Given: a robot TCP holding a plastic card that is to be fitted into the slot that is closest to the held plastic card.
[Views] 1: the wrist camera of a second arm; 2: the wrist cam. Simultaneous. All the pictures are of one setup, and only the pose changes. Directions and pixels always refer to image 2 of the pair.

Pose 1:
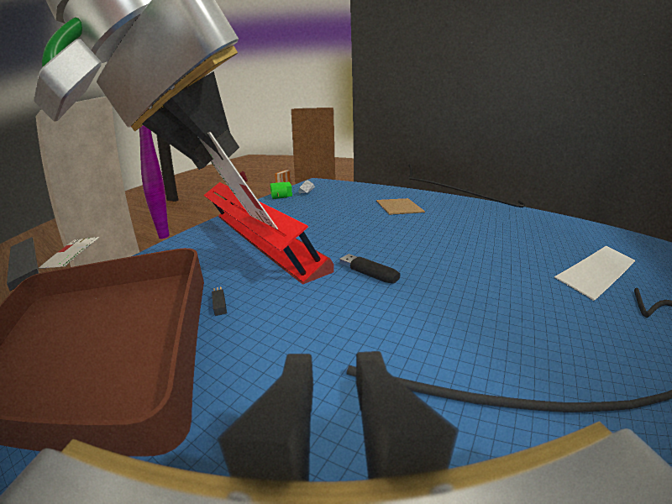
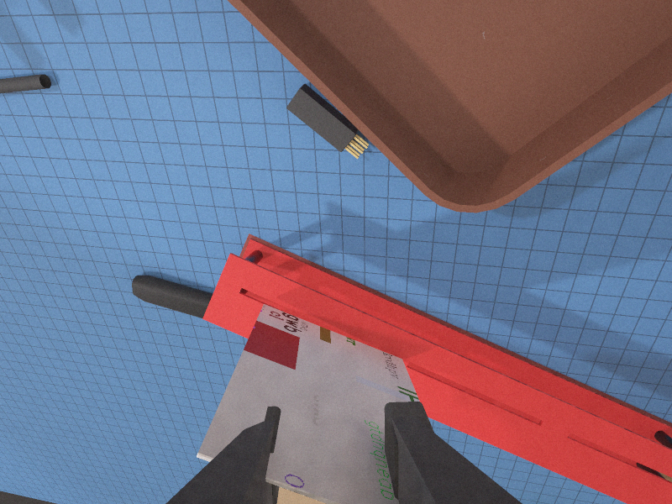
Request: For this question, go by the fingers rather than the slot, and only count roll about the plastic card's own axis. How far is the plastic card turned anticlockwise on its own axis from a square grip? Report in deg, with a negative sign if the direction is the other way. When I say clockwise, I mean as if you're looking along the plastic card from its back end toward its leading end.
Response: -24.4
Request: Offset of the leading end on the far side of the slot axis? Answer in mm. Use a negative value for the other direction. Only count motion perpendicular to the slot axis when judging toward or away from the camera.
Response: 2.3
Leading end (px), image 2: (333, 332)
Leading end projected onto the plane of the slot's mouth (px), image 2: (333, 331)

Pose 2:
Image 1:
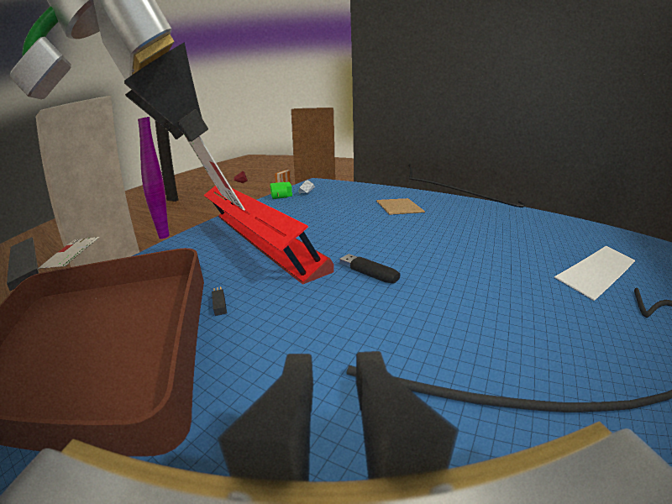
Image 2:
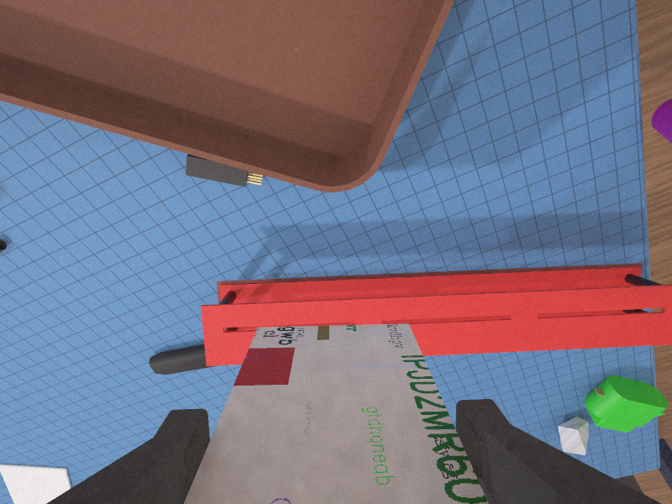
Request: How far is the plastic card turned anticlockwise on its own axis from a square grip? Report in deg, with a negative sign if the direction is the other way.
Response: 0.0
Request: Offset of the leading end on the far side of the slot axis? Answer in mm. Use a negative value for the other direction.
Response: -11.8
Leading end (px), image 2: (333, 326)
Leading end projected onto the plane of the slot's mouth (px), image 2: (331, 303)

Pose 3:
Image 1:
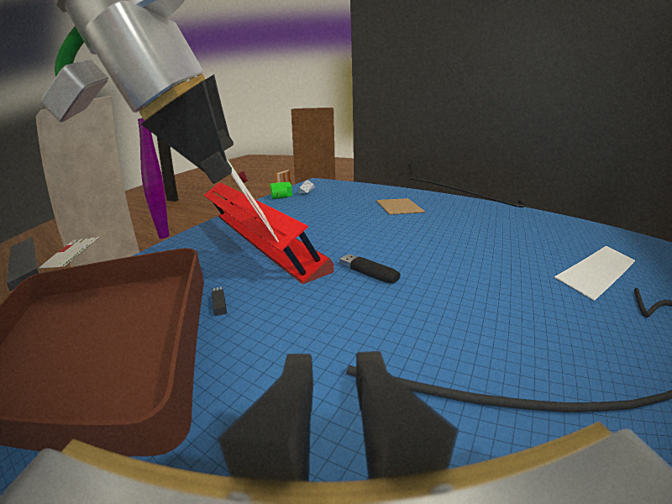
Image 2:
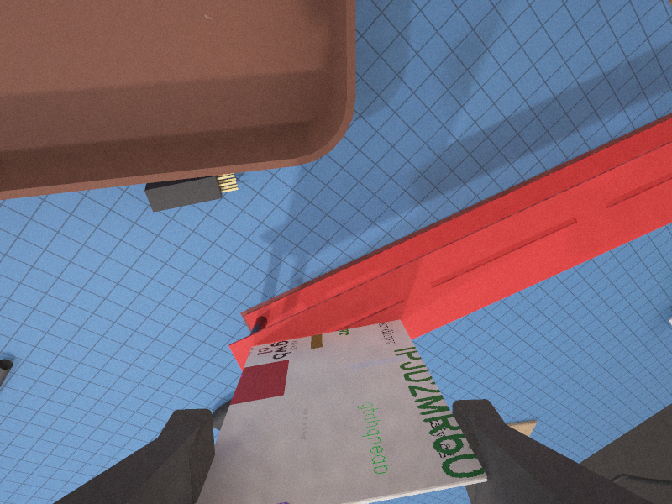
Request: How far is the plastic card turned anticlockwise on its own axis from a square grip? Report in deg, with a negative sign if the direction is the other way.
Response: 8.8
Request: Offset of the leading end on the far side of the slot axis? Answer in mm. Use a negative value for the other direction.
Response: 1.0
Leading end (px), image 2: (326, 334)
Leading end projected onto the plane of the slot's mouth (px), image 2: (326, 333)

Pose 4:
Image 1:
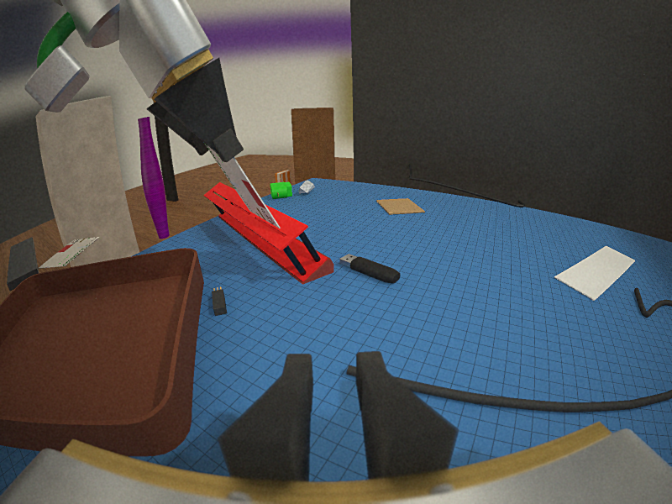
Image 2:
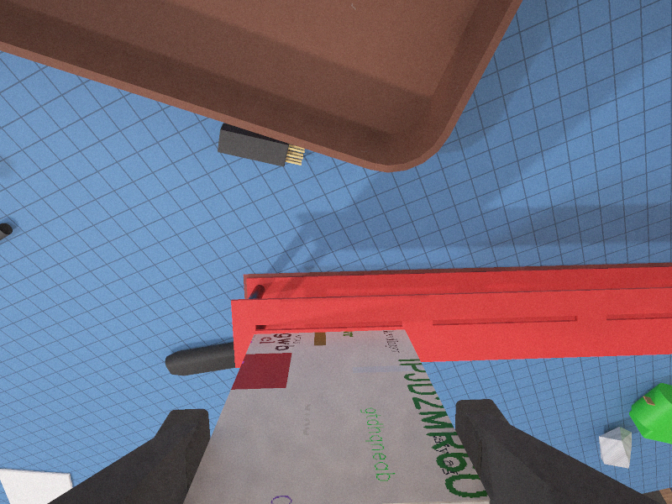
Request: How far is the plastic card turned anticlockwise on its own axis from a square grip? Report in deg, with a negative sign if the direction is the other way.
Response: 0.0
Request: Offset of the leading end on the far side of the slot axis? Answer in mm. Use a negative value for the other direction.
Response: 0.0
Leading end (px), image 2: (329, 332)
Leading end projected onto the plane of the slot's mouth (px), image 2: (329, 325)

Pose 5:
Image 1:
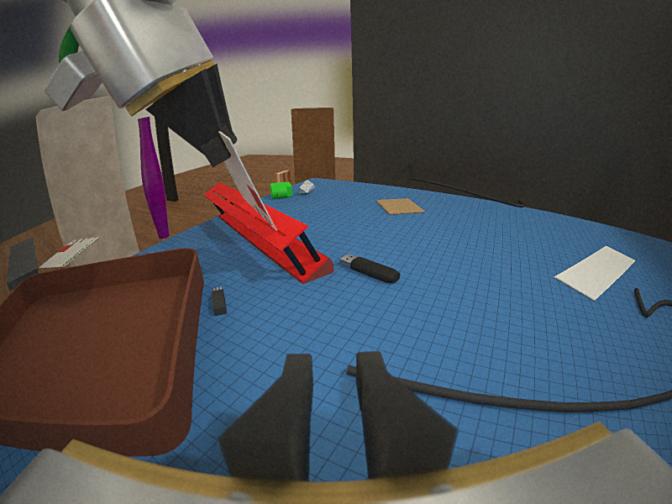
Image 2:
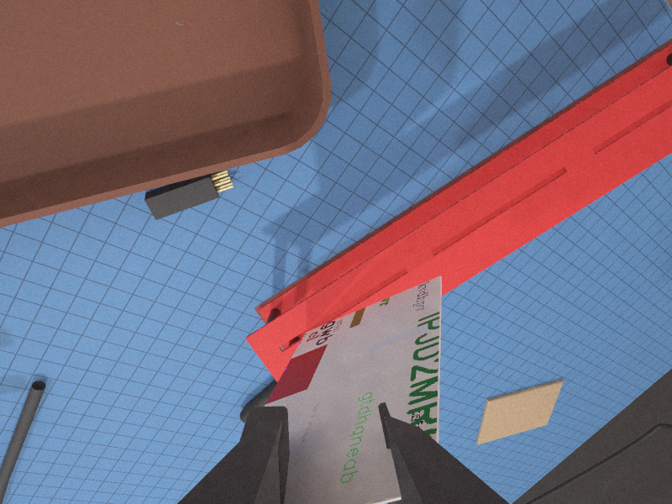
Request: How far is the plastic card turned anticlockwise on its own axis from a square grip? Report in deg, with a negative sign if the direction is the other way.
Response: 29.2
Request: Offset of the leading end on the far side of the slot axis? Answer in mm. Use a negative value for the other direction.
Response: -2.0
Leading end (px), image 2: (369, 306)
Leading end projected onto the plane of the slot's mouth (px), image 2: (367, 299)

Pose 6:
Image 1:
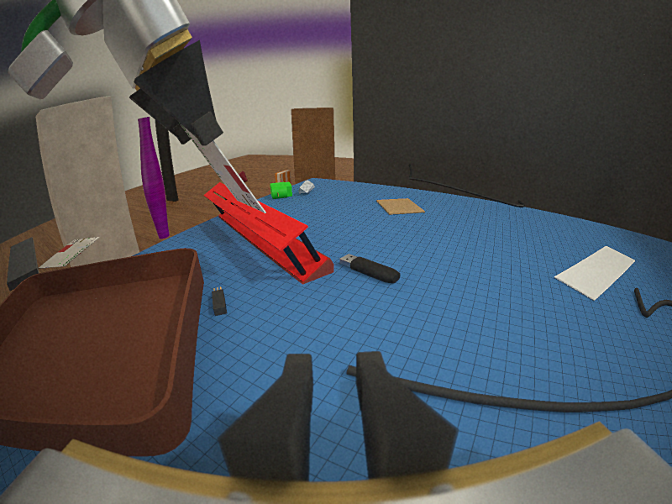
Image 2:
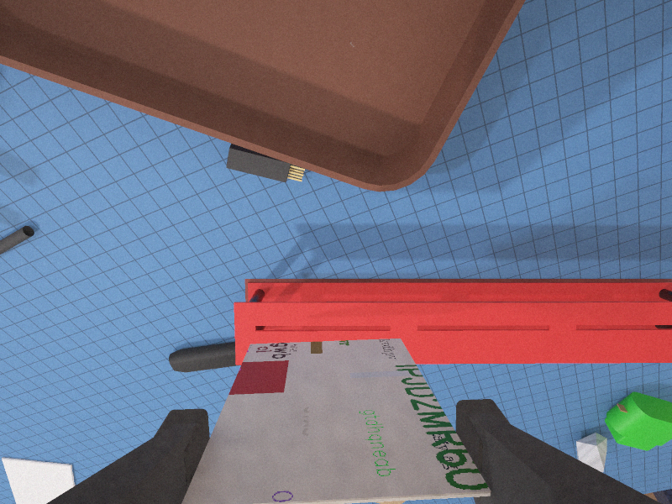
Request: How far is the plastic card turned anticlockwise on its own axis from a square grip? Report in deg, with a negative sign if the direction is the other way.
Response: 0.0
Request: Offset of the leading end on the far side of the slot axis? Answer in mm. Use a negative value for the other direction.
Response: -2.8
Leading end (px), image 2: (325, 342)
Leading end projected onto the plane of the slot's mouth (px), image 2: (325, 321)
